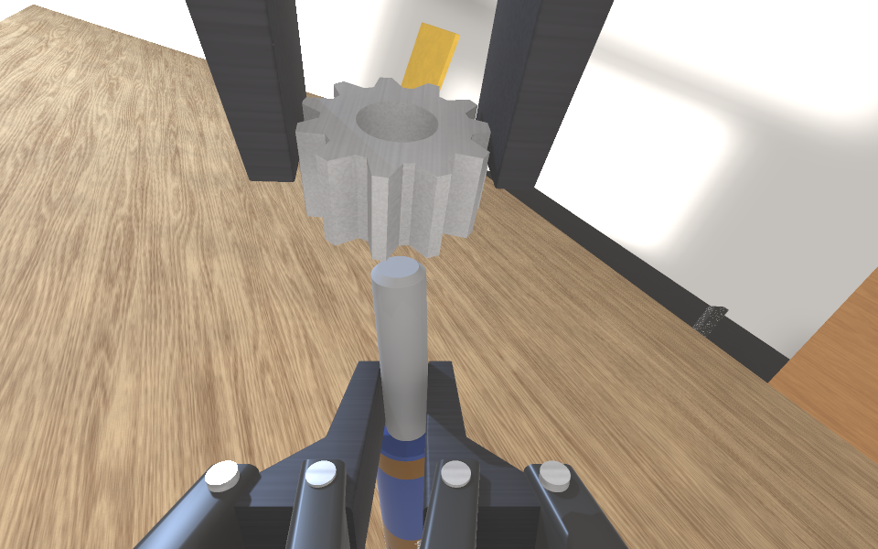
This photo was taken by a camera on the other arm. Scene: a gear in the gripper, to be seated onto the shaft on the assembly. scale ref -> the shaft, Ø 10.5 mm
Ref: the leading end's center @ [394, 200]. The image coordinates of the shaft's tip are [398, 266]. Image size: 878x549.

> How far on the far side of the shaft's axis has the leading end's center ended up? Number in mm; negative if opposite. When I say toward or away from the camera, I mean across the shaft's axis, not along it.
-6

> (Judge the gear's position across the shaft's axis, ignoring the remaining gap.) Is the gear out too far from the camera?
No

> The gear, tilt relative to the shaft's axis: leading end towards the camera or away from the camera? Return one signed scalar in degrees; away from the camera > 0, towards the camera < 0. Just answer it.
15

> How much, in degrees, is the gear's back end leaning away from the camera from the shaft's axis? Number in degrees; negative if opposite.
-15
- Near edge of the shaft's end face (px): [398, 277]
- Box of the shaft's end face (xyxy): [377, 256, 418, 277]
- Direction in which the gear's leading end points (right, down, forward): [-0.11, 0.68, 0.73]
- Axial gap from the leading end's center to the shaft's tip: 16 mm
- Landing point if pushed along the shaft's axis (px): [399, 282]
